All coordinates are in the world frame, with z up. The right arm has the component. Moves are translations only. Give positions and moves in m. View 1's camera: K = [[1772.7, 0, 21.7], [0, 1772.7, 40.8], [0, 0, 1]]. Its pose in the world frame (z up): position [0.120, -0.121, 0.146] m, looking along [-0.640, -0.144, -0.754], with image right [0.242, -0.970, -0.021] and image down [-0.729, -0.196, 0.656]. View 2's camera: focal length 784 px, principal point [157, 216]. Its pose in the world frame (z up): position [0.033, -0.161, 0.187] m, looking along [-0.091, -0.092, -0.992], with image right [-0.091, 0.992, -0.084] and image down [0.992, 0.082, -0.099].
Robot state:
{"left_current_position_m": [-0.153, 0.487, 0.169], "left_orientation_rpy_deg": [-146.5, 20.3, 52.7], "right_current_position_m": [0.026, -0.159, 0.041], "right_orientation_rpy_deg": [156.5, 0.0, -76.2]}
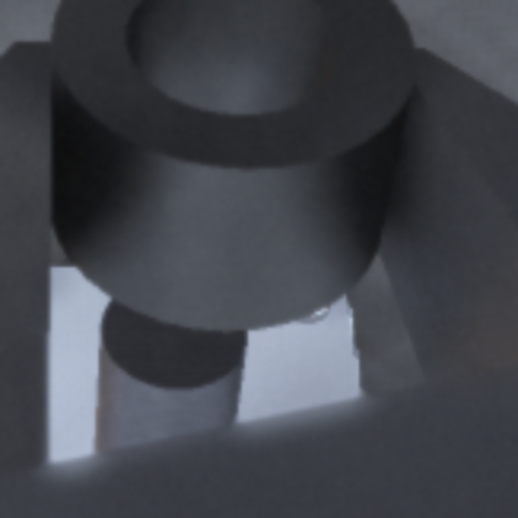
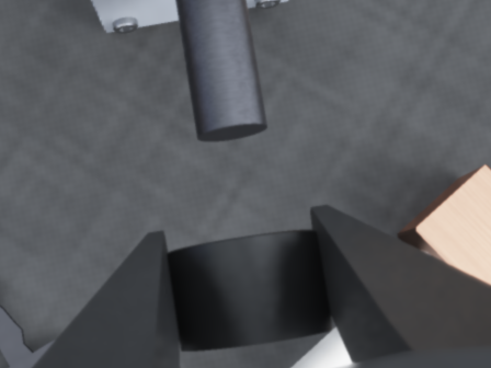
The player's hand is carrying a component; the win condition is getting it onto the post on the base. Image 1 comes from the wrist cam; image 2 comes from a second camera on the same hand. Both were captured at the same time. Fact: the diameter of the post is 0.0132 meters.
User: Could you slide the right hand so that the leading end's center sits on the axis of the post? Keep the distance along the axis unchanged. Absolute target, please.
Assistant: [0.026, -0.157, 0.037]

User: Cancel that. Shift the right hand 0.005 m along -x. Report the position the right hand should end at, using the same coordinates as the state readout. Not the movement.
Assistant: [0.021, -0.159, 0.041]
